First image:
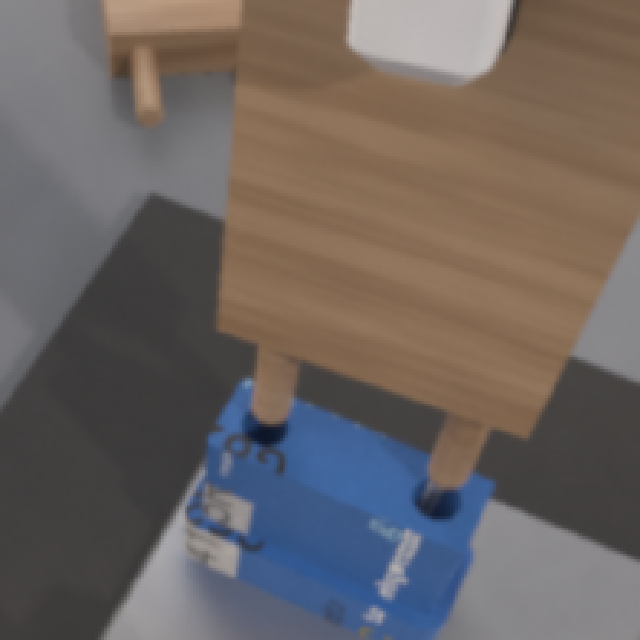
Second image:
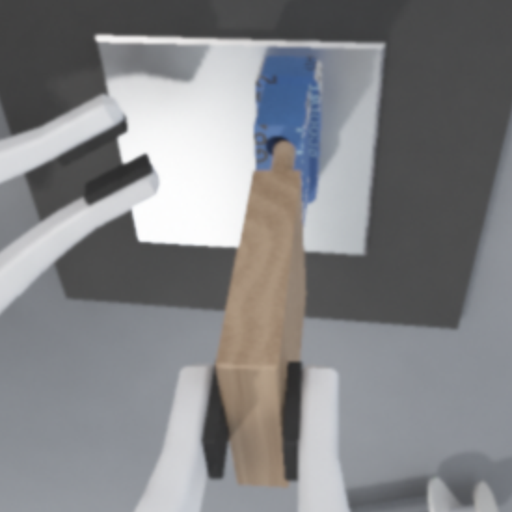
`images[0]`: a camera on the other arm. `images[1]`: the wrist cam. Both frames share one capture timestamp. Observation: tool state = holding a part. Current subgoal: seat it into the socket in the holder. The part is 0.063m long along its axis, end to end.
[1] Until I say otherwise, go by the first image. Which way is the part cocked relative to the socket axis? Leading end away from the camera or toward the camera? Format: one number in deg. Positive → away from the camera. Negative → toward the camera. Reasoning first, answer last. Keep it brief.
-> If it were straight, the part would be seen about 35° from end-on
It's seen about 37° from end-on
Its rear end leans 37 - 35 = 2° away from the camera, so its leading end points toward the camera
Final answer: -2

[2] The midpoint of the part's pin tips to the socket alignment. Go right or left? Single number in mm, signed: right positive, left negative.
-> -0.1

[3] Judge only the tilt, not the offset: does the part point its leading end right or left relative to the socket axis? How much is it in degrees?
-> right, 1°

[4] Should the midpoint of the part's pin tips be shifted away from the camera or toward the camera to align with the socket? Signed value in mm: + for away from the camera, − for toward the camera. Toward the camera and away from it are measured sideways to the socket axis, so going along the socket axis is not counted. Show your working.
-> The first image: leading end at (357, 442), socket at (349, 462)
The second image: leading end at (287, 190), socket at (279, 187)
Let g be the gap along the axis, d the offset away from the first image's camera, and s the offset to the right in the first image
s ≈ 0.1 mm
In the first image it looks 2.3 mm out along the axis: 0.56 g + 0.83 d = 2.3
In the second image it looks 0.4 mm out along the axis: 0.62 g - 0.24 d + 0.75 s = 0.4
Solving: g = 1.3 mm, d = 1.9 mm
Final answer: -1.9
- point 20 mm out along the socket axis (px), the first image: (385, 350)
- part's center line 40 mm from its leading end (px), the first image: (438, 150)
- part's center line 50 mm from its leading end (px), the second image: (264, 367)
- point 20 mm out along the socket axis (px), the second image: (267, 248)
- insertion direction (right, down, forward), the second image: [0.15, -0.72, 0.67]
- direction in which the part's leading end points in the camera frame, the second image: [0.12, -0.71, 0.70]
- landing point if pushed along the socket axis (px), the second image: (288, 186)
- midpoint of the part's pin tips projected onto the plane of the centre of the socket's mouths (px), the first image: (355, 448)

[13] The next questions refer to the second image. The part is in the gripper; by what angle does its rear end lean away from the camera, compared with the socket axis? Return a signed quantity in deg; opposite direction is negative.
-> -2
